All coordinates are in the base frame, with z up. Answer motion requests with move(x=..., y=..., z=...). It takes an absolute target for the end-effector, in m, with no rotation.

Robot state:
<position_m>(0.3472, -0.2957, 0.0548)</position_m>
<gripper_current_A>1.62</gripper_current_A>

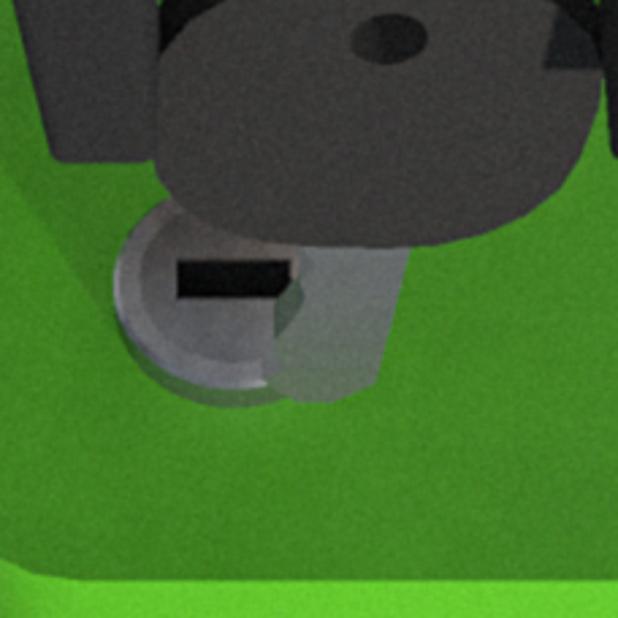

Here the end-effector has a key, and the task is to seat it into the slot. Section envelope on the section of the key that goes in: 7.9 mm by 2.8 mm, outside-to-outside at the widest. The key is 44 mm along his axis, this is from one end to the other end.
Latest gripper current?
1.62 A
